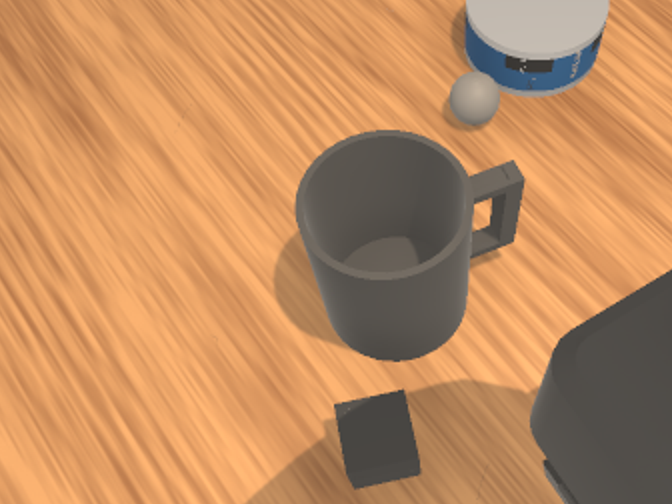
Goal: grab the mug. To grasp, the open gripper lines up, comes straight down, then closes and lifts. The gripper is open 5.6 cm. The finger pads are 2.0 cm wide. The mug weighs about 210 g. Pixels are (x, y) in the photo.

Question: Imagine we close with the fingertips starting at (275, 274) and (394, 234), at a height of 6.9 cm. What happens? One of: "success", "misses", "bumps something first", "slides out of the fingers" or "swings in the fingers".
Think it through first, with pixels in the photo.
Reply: Way in: clear.
The fingers overlap it by 2.0 cm from their tips.
Width at the pads: 0.6 cm
Once gripped, the pads press on it about 5° from head-on.
Weight: about 210 g
Center of mass: (403, 256), 4.2 cm horizontally from the middle of where it's gripped
The pads can hold that.
Answer: success
